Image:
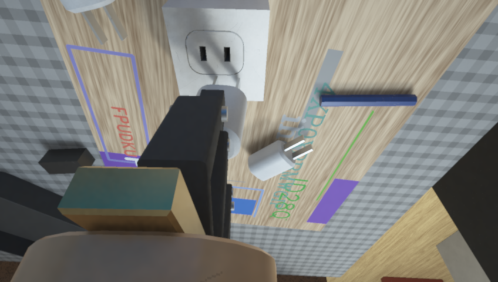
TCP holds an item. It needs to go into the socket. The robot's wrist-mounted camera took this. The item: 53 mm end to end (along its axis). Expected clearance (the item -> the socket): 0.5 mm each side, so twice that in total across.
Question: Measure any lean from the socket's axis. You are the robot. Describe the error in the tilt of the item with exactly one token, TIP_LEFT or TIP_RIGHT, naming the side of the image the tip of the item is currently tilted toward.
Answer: TIP_RIGHT

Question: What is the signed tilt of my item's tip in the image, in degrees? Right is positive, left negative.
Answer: 4°

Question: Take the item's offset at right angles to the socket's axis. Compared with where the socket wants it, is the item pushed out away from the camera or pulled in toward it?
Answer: Pushed out

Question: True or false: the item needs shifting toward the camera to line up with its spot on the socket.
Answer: True

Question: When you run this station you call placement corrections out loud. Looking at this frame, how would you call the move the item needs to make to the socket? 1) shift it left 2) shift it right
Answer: 1

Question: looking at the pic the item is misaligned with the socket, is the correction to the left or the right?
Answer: to the left

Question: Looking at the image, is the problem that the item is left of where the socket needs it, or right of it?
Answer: It's right of it.
